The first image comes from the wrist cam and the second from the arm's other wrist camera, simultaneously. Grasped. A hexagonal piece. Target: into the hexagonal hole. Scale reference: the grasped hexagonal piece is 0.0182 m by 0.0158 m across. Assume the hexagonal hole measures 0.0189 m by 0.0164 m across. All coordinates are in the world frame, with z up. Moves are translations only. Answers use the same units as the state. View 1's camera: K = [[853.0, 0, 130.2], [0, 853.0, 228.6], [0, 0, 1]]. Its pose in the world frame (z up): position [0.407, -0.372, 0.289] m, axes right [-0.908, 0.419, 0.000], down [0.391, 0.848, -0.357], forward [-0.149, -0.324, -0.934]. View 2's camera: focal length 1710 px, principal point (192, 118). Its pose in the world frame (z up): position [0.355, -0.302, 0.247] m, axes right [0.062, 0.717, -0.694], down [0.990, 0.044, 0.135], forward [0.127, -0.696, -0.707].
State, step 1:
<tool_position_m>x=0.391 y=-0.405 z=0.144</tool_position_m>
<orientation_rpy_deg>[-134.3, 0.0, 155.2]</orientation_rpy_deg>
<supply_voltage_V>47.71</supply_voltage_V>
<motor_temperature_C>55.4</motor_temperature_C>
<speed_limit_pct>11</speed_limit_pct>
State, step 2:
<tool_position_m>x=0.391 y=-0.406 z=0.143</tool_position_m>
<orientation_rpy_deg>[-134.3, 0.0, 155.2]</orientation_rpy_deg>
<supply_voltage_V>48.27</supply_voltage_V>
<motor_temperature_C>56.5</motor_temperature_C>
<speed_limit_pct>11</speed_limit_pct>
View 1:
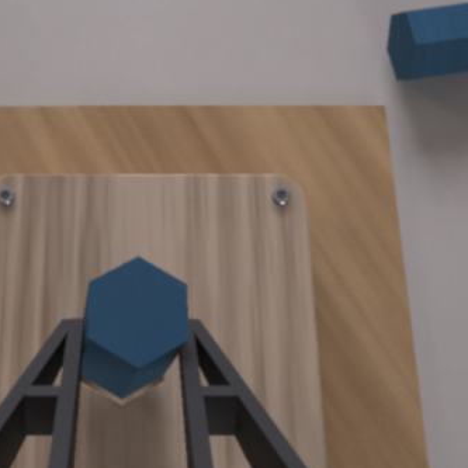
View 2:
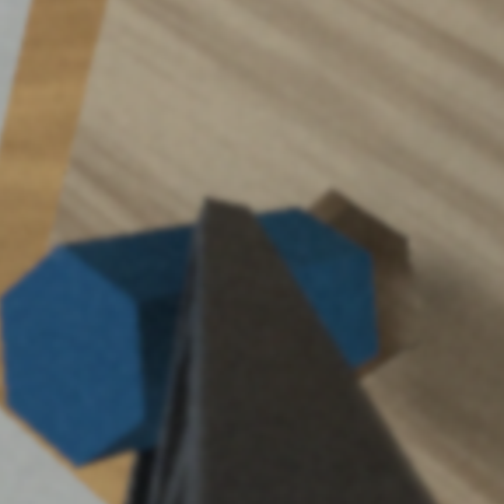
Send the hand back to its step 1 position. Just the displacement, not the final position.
x=0.000 y=0.001 z=0.001

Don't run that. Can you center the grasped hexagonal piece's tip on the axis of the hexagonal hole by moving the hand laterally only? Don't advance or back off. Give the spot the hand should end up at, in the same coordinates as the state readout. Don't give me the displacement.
x=0.391 y=-0.406 z=0.143

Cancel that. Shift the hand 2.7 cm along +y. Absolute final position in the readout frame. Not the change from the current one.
x=0.391 y=-0.379 z=0.143
